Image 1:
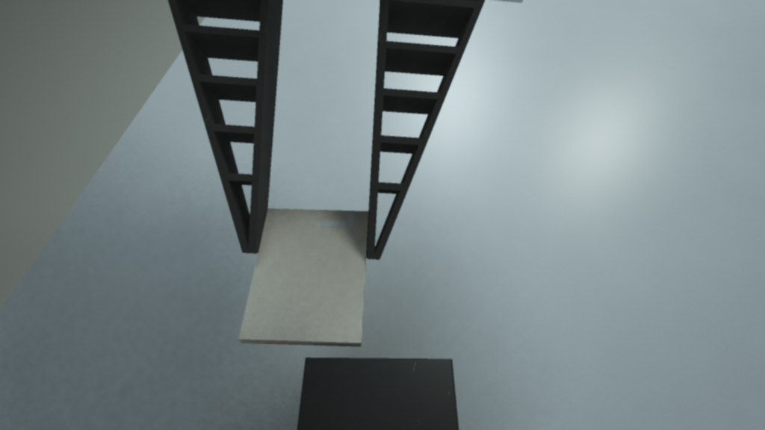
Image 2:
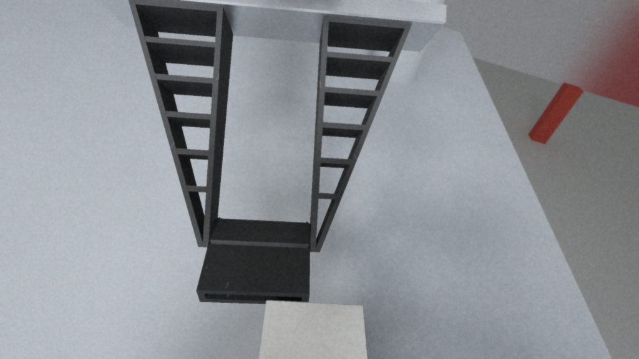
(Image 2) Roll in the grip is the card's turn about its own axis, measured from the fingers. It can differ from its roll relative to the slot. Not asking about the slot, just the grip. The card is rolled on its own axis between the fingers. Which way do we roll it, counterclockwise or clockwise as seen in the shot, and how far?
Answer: Counterclockwise, 4°
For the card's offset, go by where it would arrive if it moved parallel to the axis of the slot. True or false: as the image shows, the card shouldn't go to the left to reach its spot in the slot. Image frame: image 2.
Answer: False
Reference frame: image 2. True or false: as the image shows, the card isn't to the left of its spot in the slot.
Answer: True
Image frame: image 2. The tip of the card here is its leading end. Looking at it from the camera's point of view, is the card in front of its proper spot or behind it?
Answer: front
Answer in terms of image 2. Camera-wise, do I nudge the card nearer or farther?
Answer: farther
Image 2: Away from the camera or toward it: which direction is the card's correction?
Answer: Away from the camera.
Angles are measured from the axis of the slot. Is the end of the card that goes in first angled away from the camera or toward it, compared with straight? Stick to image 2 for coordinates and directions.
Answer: away
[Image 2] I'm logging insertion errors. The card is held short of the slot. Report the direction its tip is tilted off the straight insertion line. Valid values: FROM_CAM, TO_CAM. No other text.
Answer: FROM_CAM
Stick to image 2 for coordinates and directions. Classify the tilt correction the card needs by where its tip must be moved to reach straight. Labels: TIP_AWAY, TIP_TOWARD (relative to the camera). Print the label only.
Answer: TIP_TOWARD
